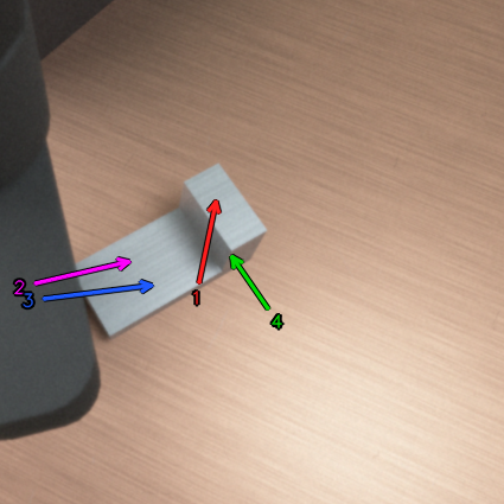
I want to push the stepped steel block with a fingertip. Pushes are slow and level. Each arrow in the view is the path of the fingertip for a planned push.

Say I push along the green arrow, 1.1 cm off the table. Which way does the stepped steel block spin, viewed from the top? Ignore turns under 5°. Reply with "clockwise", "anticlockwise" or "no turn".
anticlockwise

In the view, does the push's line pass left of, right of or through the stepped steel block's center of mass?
Right of it

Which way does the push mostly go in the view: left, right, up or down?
up

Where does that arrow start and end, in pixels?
From (267, 308) to (232, 256)
